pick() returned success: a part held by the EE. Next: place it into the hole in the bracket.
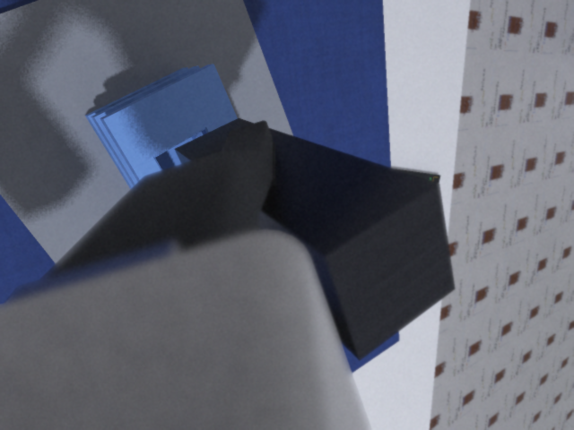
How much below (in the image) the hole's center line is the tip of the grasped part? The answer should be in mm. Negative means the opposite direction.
-4.9

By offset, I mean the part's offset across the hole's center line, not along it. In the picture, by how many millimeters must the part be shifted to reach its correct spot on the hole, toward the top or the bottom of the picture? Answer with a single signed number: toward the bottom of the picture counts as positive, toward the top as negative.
+4.9 mm

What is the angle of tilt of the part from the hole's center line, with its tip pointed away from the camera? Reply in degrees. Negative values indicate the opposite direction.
+4.5

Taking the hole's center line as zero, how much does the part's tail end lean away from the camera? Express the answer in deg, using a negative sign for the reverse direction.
-4.5

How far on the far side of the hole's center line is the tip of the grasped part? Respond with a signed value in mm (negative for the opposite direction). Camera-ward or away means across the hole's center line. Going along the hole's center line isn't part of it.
-8.9

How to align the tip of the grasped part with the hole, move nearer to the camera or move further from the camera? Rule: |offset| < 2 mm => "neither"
Further

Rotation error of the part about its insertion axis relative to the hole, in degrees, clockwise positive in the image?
+1.9

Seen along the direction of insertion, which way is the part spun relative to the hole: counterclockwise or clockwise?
It's spun clockwise.

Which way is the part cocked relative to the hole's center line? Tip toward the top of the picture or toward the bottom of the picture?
Up

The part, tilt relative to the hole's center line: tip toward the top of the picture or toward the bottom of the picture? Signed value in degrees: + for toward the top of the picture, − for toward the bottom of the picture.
+6.5

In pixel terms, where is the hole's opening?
(194, 168)

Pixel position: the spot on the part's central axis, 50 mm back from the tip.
(281, 202)

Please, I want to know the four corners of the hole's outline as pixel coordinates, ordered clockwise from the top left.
(155, 157), (205, 129), (229, 178), (183, 207)

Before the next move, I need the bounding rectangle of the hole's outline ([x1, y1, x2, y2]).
[155, 129, 229, 207]

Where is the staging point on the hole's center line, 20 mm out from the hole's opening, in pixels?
(212, 174)

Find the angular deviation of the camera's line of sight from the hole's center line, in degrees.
24.5 degrees

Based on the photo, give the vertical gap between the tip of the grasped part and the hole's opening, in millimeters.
41.7 mm

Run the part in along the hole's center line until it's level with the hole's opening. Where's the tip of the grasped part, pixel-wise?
(180, 153)
